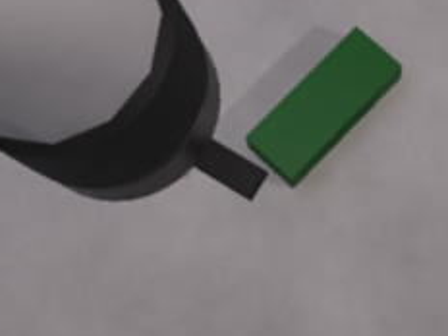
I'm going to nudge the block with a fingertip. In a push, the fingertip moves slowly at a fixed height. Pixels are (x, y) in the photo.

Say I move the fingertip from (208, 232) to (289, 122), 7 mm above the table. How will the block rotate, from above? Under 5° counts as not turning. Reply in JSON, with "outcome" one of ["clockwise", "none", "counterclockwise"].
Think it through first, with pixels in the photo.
In the photo, it goes mostly up.
The center of mass is at (324, 106).
The push's line passes left of the center of mass.
Pushing up, left of the center of mass, turns it clockwise.
Answer: {"outcome": "clockwise"}
